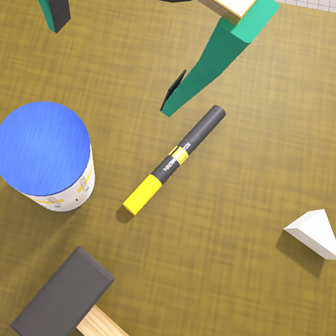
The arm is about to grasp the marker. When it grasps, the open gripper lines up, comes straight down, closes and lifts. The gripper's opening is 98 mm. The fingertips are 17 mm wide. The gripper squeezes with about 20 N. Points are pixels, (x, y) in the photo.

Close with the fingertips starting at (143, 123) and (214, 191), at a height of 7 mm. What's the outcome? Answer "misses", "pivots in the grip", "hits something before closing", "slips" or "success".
success
